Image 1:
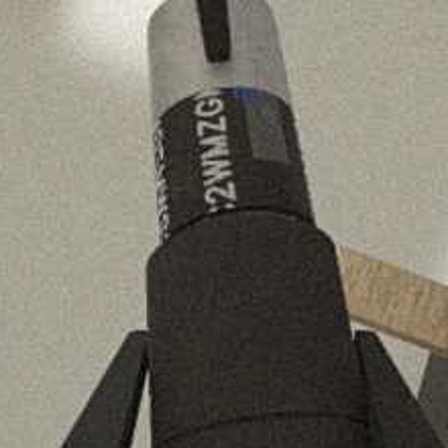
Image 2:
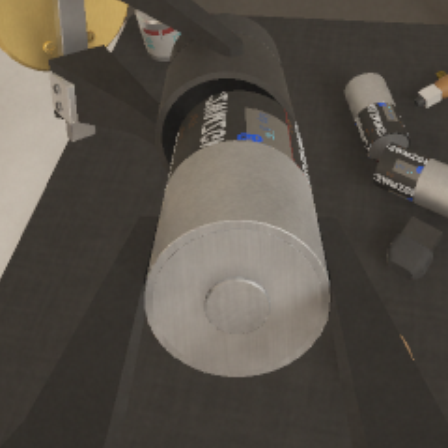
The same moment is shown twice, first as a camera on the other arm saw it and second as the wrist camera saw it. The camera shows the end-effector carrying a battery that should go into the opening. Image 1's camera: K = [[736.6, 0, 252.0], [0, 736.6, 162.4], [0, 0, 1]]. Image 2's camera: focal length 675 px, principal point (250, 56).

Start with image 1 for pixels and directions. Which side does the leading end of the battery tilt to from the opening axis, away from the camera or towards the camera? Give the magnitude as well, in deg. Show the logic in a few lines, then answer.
Leading end at (240, 246)
30 mm back along its center line: (224, 130)
If it were straight, that would be at (227, 132)
The difference has a component of 2.5 px towards the camera
At about 2.61 px/mm, that's 2.5 / 2.61 = 1.0 mm
Its rear end leans asin(1.0 / 30) = 2° that way, so its leading end points away from the camera
So: Away, 2°
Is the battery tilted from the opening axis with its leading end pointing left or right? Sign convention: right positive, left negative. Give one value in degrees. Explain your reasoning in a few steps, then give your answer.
Leading end at (240, 246)
30 mm back along its center line: (224, 130)
If it were straight, that would be at (227, 132)
The difference has a component of 2.4 px left
At about 4.33 px/mm, that's 2.4 / 4.33 = 0.6 mm
Its rear end leans asin(0.6 / 30) = 1° that way, so its leading end points right
So: 1
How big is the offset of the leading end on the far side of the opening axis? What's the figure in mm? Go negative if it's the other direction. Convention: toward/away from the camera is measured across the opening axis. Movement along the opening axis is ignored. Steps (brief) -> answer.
Image 1: leading end at (240, 246), opening at (241, 264)
Image 2: leading end at (238, 149), opening at (226, 138)
Let g be the gap along the axis, d the offset away from image 1's camera, and s the offset to the right in image 1
s ≈ 0.1 mm
In image 1 it looks 3.7 mm out along the axis: 0.89 g - 0.45 d = 3.7
In image 2 it looks 3.3 mm across the axis (right is positive): 1.0 d - 0.07 s = 3.3
Solving: g = 5.8 mm, d = 3.3 mm
So: 3.3
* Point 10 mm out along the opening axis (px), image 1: (236, 221)
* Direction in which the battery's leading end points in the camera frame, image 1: [0.13, 0.83, -0.54]
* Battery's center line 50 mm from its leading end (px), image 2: (237, 265)
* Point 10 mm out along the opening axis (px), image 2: (226, 155)
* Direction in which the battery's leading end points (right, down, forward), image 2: [-0.01, -0.31, 0.95]
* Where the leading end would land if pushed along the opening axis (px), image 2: (238, 139)
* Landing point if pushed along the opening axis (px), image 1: (243, 271)
